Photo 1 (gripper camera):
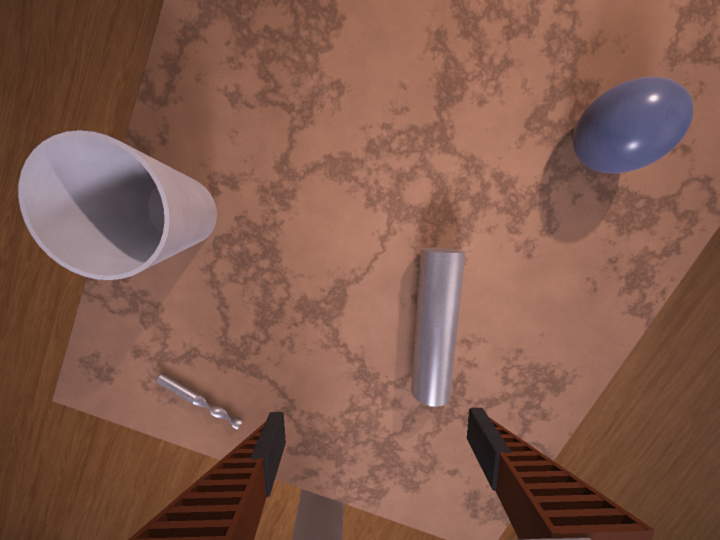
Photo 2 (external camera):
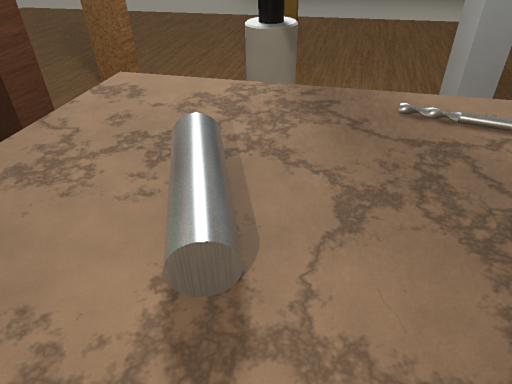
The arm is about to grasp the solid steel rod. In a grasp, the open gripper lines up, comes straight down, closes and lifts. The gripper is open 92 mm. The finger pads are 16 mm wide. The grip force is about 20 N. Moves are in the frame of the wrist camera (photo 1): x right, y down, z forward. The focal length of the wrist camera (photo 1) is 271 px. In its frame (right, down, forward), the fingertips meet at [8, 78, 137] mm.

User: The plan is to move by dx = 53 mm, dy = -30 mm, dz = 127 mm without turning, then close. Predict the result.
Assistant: It's held firmly, and lifts cleanly.

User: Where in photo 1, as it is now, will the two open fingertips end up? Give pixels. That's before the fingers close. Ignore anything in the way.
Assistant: [376, 320] and [470, 318]

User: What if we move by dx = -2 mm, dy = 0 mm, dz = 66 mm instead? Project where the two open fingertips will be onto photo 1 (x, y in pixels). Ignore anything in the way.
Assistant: [306, 376] and [429, 373]

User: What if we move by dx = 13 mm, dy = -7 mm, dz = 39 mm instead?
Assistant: [322, 382] and [464, 379]

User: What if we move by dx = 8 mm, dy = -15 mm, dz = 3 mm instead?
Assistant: [301, 395] and [479, 392]
